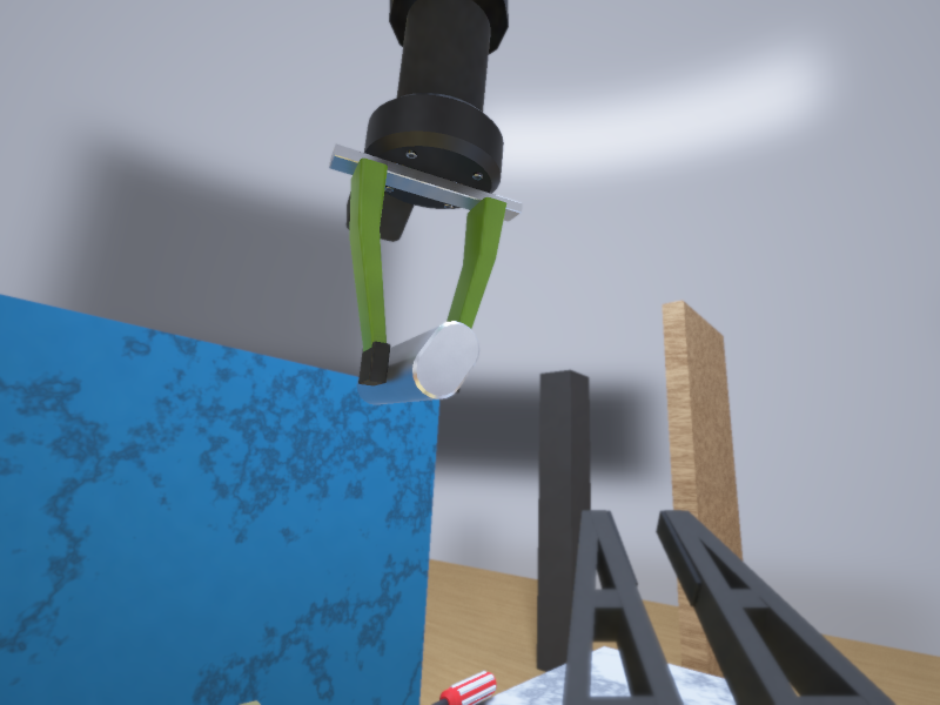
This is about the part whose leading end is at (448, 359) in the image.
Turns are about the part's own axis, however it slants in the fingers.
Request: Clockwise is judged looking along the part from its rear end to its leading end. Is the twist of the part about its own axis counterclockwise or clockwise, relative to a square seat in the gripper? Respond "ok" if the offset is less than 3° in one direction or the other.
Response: Counterclockwise
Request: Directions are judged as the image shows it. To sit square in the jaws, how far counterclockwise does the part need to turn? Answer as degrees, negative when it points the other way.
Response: 31
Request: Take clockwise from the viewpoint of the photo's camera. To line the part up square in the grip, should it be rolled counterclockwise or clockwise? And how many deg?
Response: Counterclockwise, 31°
